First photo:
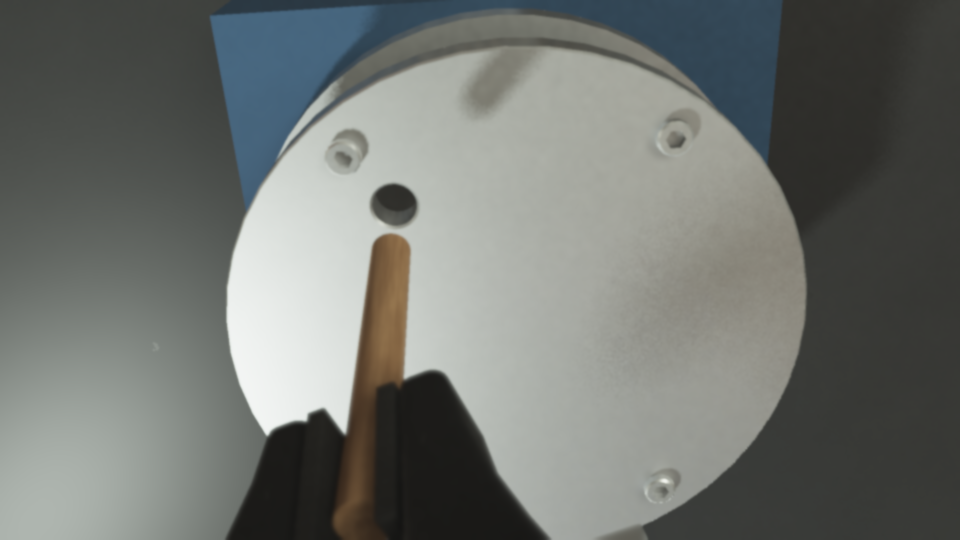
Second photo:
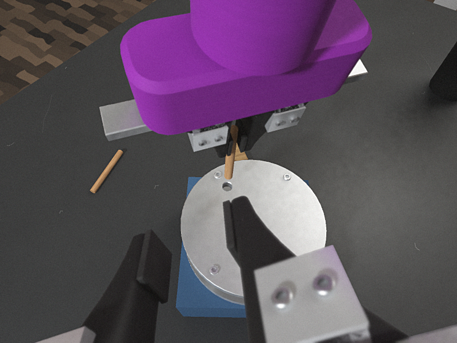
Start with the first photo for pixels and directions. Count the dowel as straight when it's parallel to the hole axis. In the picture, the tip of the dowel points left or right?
left
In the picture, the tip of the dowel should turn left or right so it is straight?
right
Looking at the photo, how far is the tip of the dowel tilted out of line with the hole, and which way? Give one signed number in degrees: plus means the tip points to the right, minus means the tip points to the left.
-1.9°
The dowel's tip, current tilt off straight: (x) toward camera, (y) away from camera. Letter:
x
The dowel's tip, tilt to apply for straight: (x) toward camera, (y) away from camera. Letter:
y
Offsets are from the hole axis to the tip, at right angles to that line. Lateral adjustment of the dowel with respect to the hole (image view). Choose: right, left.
Left
